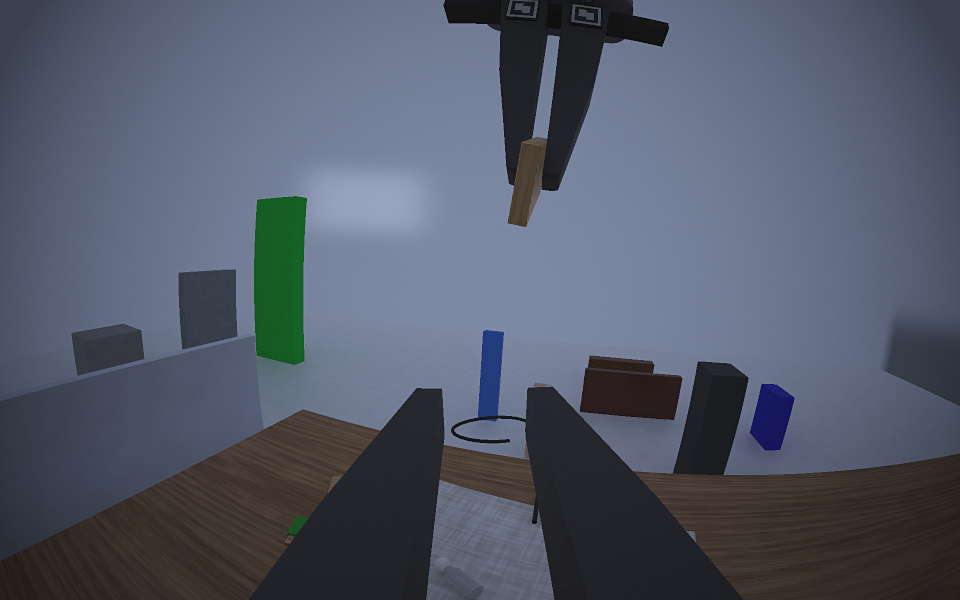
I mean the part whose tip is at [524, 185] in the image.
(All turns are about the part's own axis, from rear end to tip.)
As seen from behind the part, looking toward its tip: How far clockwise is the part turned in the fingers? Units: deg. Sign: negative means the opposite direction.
-3.9

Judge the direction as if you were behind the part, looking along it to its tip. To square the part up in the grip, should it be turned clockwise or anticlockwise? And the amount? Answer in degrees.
3.9° clockwise

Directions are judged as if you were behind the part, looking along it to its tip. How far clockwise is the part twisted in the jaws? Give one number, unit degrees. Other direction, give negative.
-3.9

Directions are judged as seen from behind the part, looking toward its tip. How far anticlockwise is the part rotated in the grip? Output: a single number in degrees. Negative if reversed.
3.9
